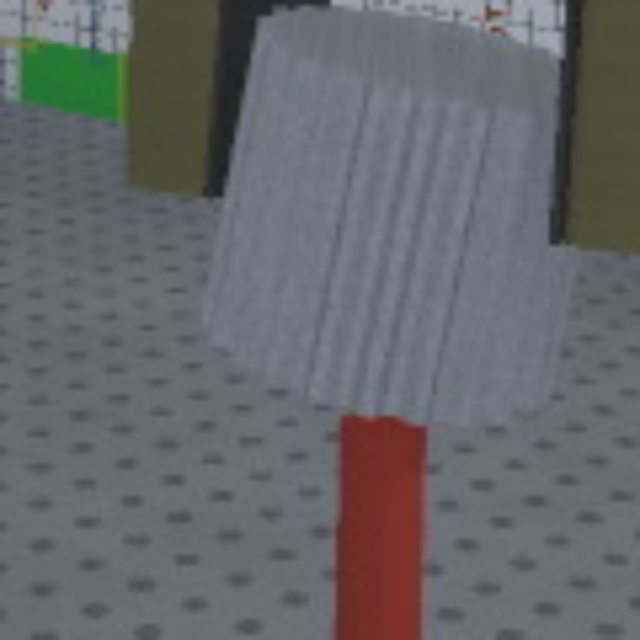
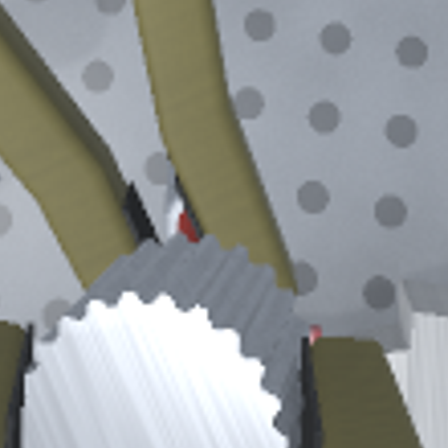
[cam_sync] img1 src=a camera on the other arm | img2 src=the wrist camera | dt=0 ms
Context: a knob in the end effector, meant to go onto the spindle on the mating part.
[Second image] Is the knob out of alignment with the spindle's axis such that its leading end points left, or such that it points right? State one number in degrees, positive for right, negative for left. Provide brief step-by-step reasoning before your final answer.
Leading end at [194, 361]
20 mm back along its center line: [155, 427]
If it were straight, that would be at [195, 435]
The difference has a component of 40.3 px left
At about 9.95 px/mm, that's 40.3 / 9.95 = 4.1 mm
Its rear end leans asin(4.1 / 20) = 12° that way, so its leading end points right
=> 12

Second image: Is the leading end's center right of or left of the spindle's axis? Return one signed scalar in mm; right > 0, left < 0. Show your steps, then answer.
Leading end at [194, 361], spindle at [203, 374]
Gap along the axis ≈ 7.1 mm
Pushed straight on, it lands at [194, 339]
Its miss has a component of 8.7 px left
Scale that way ≈ 8.55 px/mm
Offset = 8.7 / 8.55 = 1.0 mm
=> -1.0

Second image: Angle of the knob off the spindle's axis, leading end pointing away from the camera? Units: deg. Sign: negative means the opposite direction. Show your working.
Leading end at [194, 361]
20 mm back along its center line: [155, 427]
If it were straight, that would be at [195, 435]
The difference has a component of 6.8 px towards the camera
At about 10.4 px/mm, that's 6.8 / 10.4 = 0.7 mm
Its rear end leans asin(0.7 / 20) = 2° that way, so its leading end points away from the camera
=> 2

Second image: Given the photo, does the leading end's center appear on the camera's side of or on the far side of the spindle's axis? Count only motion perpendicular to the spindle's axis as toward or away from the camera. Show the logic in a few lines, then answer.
The second image: leading end at [194, 361], spindle at [203, 374]
The first image: leading end at [376, 346], spindle at [383, 422]
Let g be the gap along the axis, d the offset away from the second image's camera, and s the offset to the right in the second image
s ≈ -1.0 mm
In the second image it looks -1.3 mm out along the axis: 0.34 g + 0.94 d + 0.01 s = -1.3
In the first image it looks 5.6 mm out along the axis: 0.96 g + 0.25 d + 0.12 s = 5.6
Solving: g = 7.0 mm, d = -3.9 mm
=> Camera's side
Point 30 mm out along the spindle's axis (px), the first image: [393, 47]
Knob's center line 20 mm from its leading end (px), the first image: [427, 101]
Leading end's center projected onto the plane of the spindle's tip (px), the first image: [373, 436]

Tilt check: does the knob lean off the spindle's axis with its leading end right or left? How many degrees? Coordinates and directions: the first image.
Left, 10°

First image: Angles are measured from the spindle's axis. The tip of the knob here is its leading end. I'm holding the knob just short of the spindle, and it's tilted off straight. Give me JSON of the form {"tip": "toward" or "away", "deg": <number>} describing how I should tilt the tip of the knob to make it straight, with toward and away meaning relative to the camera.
{"tip": "toward", "deg": 7}

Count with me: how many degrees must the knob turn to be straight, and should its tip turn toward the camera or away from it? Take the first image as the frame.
7 degrees, toward the camera.
